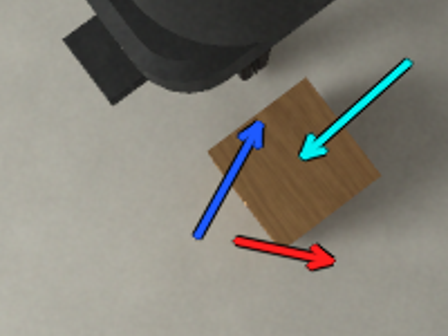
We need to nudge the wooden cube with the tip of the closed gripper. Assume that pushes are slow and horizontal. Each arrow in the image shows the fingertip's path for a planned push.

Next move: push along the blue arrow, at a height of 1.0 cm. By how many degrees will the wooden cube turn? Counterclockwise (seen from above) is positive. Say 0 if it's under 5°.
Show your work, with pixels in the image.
The push goes from (197, 235) to (258, 125).
In the image, it goes mostly up.
The center of mass is at (292, 169).
The push's line passes left of the center of mass.
Pushing up, left of the center of mass, turns it clockwise.
Answer: -47
